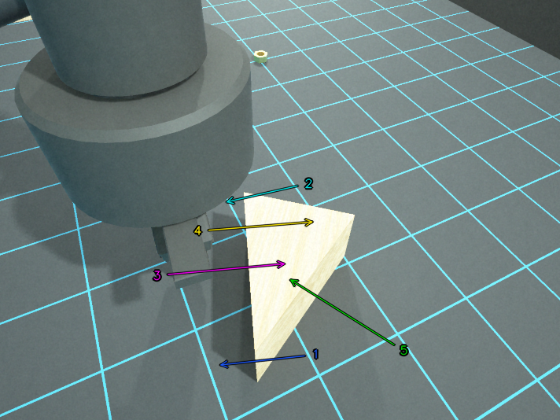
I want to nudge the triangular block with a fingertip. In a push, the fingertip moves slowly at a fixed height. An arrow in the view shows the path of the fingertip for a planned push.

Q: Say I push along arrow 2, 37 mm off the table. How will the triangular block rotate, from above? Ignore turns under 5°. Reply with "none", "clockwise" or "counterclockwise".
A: counterclockwise

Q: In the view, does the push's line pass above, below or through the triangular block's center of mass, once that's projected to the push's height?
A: Above it

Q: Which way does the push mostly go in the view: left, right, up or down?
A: left

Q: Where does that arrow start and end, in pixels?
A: From (297, 185) to (227, 201)
